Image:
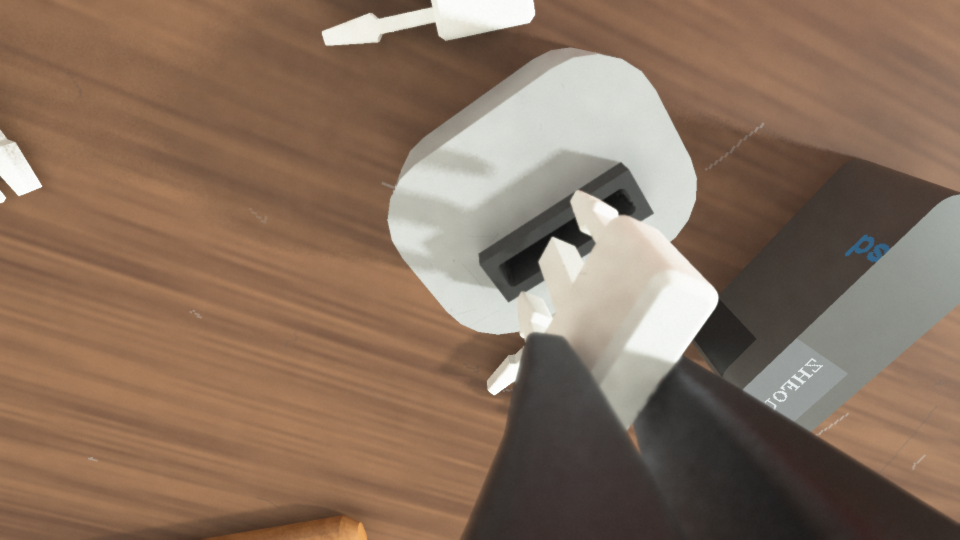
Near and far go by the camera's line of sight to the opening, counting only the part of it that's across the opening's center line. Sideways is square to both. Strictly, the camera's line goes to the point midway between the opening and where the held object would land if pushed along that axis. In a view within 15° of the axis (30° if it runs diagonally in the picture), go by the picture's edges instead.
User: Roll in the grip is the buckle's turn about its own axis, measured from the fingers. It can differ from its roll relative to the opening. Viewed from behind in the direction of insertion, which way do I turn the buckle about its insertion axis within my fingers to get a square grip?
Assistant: Anticlockwise
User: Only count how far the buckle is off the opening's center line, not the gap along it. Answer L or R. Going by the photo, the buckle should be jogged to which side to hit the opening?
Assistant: R
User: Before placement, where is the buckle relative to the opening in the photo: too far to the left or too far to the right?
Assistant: It's too far to the left.
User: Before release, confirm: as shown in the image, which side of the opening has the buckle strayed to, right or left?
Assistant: Left
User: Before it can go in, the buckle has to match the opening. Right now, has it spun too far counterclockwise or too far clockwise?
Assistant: counterclockwise
